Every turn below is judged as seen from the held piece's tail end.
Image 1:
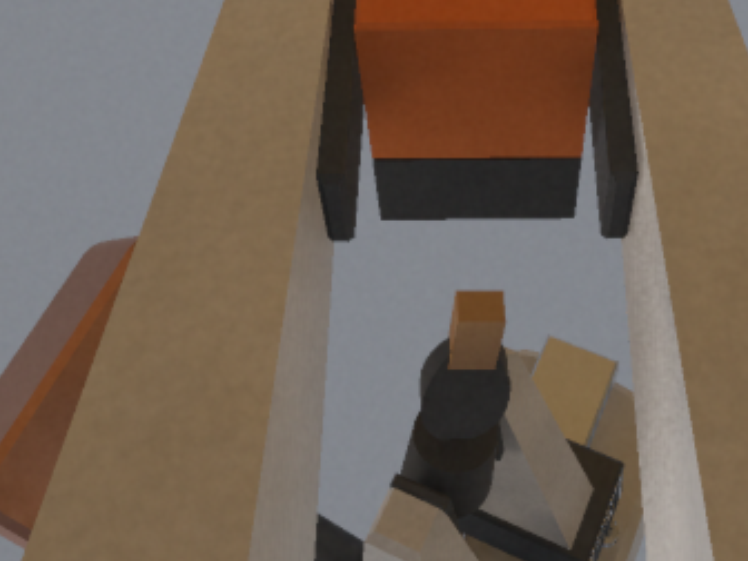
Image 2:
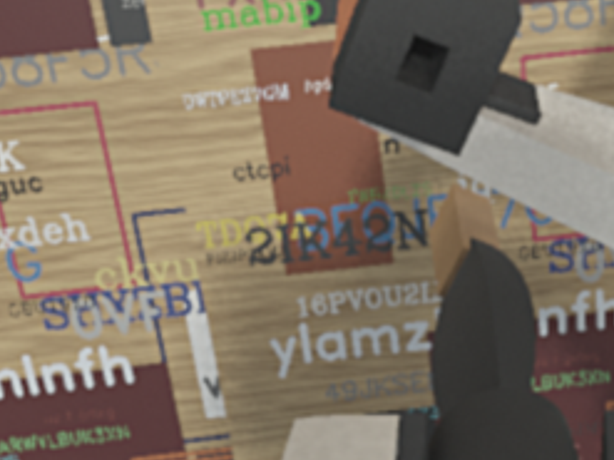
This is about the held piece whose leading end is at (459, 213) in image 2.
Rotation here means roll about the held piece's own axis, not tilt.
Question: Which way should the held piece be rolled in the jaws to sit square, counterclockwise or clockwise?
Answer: Counterclockwise

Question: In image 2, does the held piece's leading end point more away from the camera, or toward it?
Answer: Away
